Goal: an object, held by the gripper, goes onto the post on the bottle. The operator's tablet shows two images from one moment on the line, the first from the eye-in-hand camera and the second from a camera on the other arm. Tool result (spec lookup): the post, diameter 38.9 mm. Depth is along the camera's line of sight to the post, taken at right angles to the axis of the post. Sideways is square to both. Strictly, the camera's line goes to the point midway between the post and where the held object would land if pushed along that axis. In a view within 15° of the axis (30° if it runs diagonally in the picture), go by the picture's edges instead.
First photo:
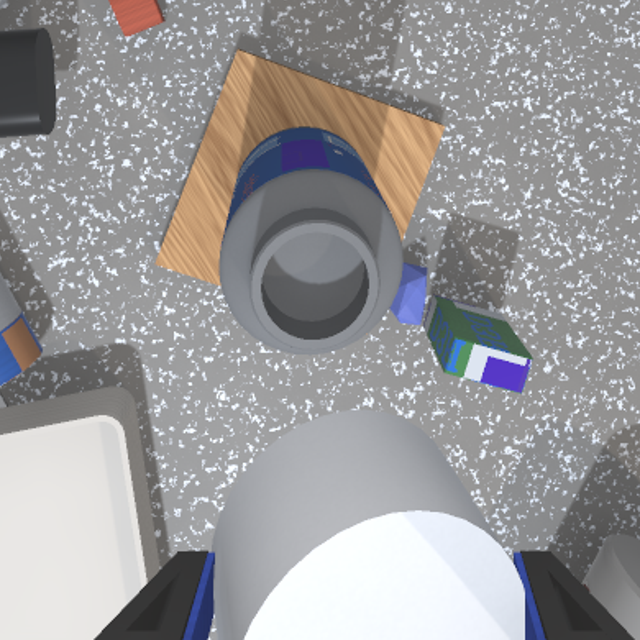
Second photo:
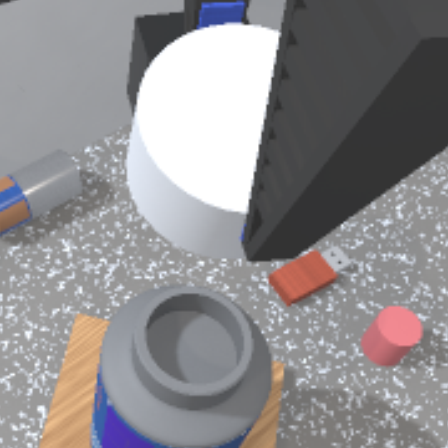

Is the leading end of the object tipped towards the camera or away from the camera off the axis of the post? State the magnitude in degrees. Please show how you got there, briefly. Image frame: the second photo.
Leading end at (220, 170)
20 mm back along its center line: (239, 127)
If it were straight, that would be at (237, 113)
The difference has a component of 11.7 px towards the camera
At about 3.64 px/mm, that's 11.7 / 3.64 = 3.2 mm
Its back end leans asin(3.2 / 20) = 9° that way, so its leading end points away from the camera
=> 9 deg away
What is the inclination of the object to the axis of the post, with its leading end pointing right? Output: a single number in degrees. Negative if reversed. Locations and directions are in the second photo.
-4
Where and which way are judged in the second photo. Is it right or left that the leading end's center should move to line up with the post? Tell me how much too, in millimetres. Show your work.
Leading end at (220, 170), post at (194, 337)
Gap along the axis ≈ 91.3 mm
Pushed straight on, it lands at (171, 338)
Its miss has a component of 21.7 px left
Scale that way ≈ 3.15 px/mm
Offset = 21.7 / 3.15 = 6.9 mm
=> 6.9 mm right
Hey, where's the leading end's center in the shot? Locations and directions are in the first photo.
(340, 536)
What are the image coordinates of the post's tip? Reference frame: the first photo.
(315, 286)
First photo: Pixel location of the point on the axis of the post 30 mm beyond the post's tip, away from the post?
(321, 331)
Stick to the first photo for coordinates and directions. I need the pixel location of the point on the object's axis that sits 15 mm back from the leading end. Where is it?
(365, 607)
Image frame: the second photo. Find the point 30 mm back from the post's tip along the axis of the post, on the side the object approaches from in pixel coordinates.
(209, 294)
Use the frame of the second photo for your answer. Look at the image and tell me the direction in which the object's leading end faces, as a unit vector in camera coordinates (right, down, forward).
[-0.03, 0.41, 0.91]
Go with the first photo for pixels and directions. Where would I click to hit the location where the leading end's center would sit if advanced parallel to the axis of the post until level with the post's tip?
(313, 311)
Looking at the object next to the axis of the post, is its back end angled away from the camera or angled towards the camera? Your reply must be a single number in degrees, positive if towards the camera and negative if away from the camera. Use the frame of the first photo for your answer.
-2
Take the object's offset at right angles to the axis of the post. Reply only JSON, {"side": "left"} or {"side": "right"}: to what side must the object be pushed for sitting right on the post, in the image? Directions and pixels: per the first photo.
{"side": "right"}
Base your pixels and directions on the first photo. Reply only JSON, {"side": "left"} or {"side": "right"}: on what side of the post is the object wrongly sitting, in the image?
{"side": "left"}
